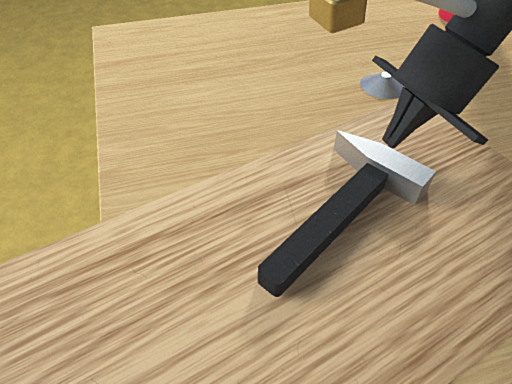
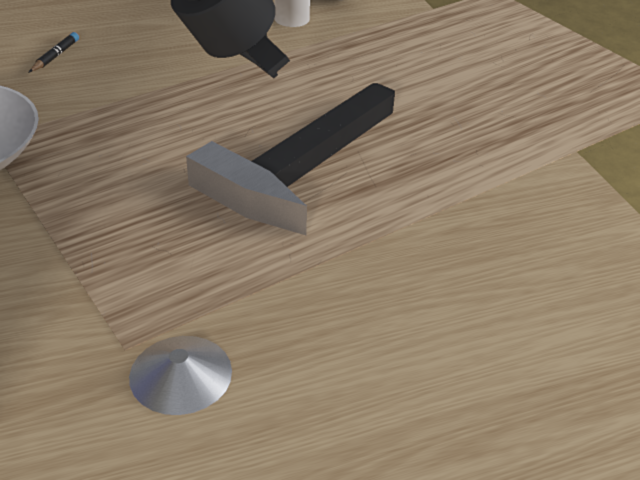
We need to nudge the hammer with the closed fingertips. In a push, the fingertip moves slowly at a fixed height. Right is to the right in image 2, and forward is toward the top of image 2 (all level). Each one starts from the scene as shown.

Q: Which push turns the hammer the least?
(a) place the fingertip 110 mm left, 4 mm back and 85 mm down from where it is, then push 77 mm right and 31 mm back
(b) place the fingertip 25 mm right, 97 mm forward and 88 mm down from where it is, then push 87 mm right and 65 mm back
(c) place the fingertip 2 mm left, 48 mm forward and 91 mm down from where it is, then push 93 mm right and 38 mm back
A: (a)

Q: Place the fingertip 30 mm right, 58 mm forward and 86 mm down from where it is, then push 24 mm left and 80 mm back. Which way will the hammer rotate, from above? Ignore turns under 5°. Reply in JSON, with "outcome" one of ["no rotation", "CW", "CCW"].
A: {"outcome": "CW"}

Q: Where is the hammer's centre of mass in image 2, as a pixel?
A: [249, 180]
